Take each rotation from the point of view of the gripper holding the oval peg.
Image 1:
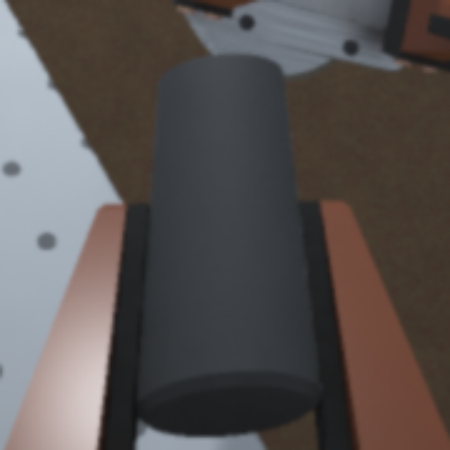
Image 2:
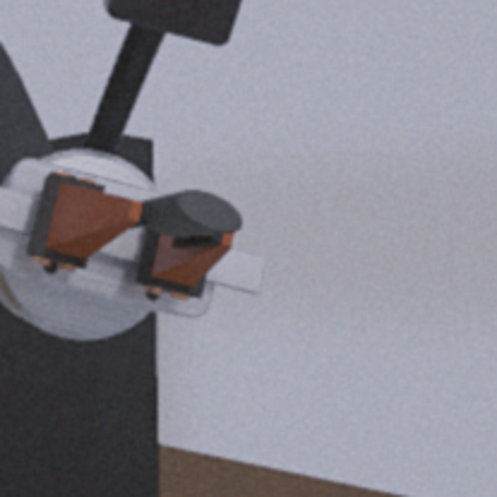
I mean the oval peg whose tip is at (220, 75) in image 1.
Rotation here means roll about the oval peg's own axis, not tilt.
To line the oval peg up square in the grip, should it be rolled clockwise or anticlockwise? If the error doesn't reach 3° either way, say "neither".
Clockwise

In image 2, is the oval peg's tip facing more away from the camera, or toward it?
Toward
